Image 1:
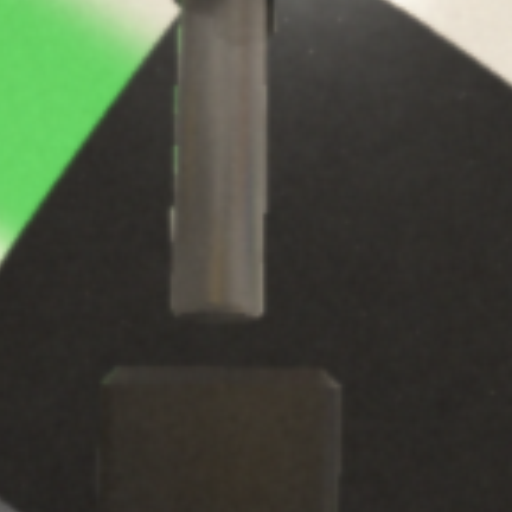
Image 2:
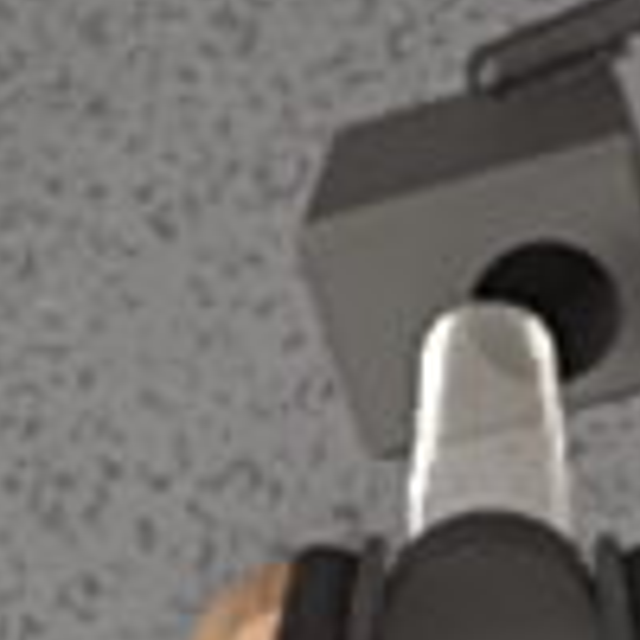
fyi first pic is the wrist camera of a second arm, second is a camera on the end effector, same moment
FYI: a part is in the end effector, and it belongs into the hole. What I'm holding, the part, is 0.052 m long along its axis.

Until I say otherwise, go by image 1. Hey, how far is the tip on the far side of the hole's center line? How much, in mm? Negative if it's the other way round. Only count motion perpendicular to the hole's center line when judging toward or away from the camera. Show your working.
Image 1: tip at (216, 317), hole at (212, 374)
Image 2: tip at (489, 359), hole at (545, 314)
Let g be the gap along the axis, d the offset away from image 1's camera, and s the offset to the right in image 1
s ≈ 0.3 mm
In image 1 it looks 7.5 mm out along the axis: 1.0 g - 0.07 d = 7.5
In image 2 it looks -5.6 mm across the axis (right is positive): -0.97 d - 0.24 s = -5.6
Solving: g = 7.9 mm, d = 5.7 mm
So: 5.7
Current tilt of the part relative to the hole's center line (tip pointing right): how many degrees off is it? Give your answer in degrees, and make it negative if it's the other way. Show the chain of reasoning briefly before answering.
Tip at (216, 317)
30 mm back along its center line: (220, 100)
If it were straight, that would be at (219, 101)
The difference has a component of 1.4 px right
At about 7.38 px/mm, that's 1.4 / 7.38 = 0.2 mm
Its tail end leans asin(0.2 / 30) = 0° that way
So: 0
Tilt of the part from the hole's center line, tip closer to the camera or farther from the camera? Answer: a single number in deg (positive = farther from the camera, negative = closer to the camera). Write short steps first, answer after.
Tip at (216, 317)
30 mm back along its center line: (220, 100)
If it were straight, that would be at (219, 101)
The difference has a component of 0.2 px closer to the camera
At about 2.58 px/mm, that's 0.2 / 2.58 = 0.1 mm
Its tail end leans asin(0.1 / 30) = 0° that way
So: 0
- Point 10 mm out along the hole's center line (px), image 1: (214, 294)
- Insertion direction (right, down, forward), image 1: [-0.02, 1.00, 0.01]
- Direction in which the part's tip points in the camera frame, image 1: [-0.02, 1.00, 0.02]
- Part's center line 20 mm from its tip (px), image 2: (490, 445)
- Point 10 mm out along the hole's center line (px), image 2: (548, 351)
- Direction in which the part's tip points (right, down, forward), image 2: [0.06, -0.30, 0.95]
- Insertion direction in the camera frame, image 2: [0.06, -0.31, 0.95]
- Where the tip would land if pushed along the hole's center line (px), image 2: (489, 329)
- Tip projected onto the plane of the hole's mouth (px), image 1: (215, 377)
